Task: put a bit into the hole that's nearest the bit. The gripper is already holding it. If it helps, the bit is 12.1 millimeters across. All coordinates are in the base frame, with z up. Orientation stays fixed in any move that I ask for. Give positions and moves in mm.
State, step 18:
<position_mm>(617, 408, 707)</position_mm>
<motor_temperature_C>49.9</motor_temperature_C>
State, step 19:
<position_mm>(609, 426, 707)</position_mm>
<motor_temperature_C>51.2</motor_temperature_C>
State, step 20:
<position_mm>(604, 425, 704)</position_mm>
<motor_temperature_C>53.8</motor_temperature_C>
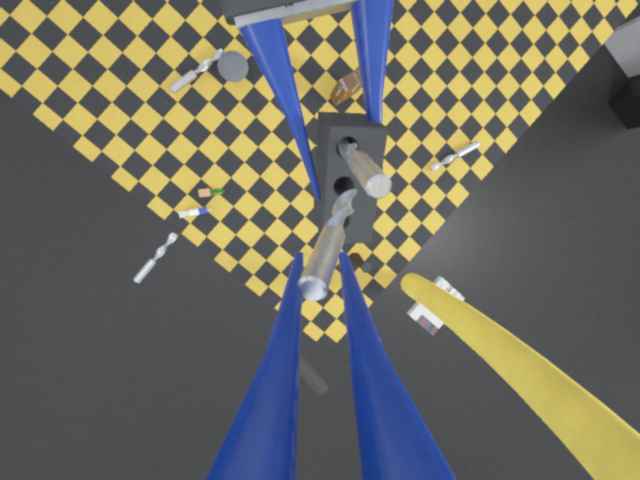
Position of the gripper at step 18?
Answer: (617, 408, 707)
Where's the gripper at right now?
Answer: (604, 425, 704)
